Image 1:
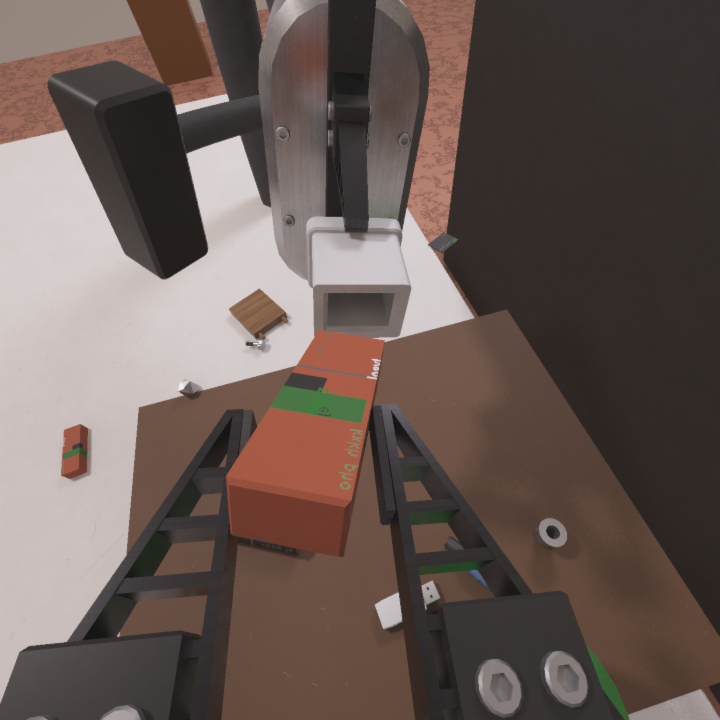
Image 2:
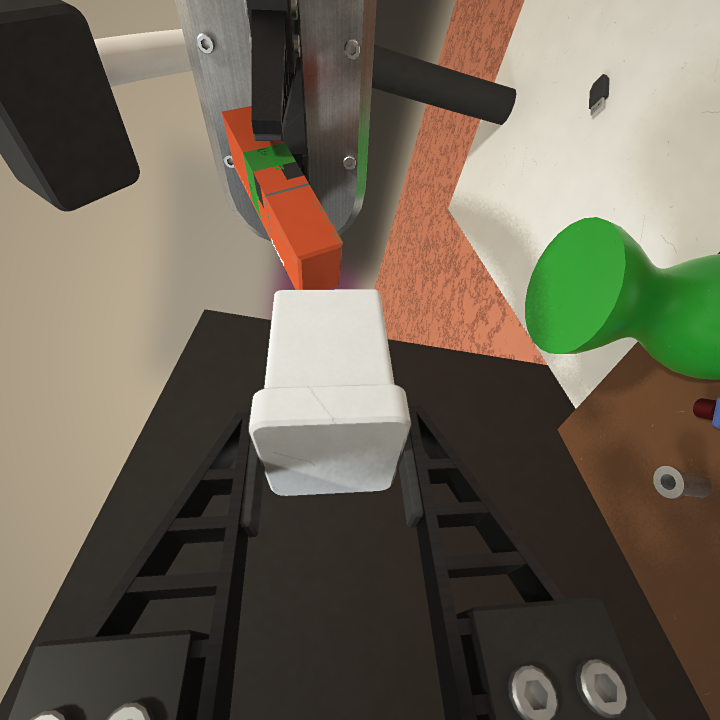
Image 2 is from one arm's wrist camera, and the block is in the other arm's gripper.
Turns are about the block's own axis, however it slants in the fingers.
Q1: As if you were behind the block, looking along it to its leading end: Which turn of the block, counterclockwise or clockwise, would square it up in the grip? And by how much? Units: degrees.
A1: 4° counterclockwise
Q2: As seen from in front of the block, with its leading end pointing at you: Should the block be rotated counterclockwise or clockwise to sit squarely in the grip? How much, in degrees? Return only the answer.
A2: 4° clockwise
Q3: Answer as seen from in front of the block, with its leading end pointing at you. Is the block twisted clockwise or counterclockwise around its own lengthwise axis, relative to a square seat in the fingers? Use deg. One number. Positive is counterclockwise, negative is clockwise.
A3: 4
